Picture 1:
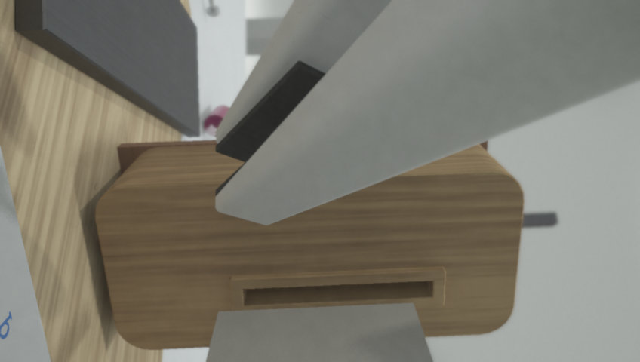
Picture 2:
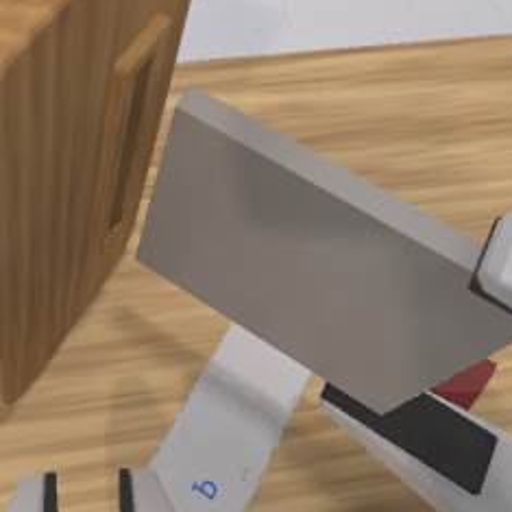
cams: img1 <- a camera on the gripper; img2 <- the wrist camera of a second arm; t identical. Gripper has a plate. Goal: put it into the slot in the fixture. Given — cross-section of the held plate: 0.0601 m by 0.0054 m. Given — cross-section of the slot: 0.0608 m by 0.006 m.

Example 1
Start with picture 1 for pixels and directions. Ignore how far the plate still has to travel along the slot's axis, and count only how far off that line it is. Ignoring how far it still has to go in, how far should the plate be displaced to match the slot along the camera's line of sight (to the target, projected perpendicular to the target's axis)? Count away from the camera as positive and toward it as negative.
-3.0 mm
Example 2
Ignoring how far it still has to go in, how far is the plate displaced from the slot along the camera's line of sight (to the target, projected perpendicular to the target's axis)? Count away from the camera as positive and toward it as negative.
+3.0 mm
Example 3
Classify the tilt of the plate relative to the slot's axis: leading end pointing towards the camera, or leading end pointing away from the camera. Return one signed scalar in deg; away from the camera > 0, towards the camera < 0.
0
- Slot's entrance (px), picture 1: (338, 293)
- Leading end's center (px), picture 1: (316, 314)
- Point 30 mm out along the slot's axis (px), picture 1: (344, 353)
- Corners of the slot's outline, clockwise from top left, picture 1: (242, 289), (433, 281), (432, 297), (243, 306)
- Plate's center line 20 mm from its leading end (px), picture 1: (318, 355)
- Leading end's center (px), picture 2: (157, 186)
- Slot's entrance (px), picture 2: (127, 163)
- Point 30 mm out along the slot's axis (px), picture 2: (268, 246)
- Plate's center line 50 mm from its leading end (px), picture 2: (393, 327)
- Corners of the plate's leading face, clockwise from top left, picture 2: (191, 84), (146, 241), (134, 259), (175, 105)
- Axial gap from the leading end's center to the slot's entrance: 6.1 mm
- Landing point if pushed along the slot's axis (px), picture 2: (131, 171)
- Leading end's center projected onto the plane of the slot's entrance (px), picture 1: (316, 303)
